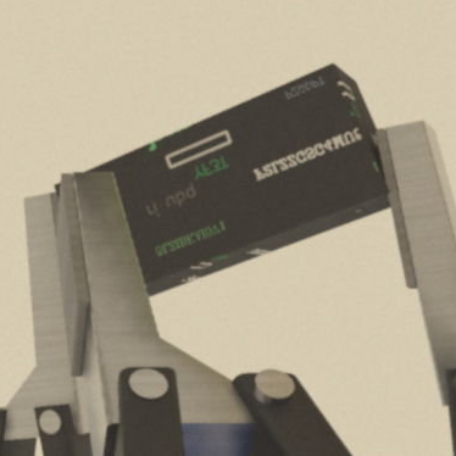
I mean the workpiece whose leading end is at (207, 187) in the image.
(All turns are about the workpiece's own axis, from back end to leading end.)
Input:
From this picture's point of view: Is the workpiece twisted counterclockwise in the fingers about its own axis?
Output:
Yes

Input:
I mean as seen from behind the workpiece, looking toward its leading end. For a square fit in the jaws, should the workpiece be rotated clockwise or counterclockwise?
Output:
Counterclockwise

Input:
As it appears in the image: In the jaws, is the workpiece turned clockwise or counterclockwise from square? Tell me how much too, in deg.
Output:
Counterclockwise, 12 deg

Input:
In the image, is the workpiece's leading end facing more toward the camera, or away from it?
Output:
Toward

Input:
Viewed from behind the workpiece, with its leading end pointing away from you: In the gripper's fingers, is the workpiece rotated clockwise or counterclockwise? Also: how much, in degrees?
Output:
Clockwise, 12 deg
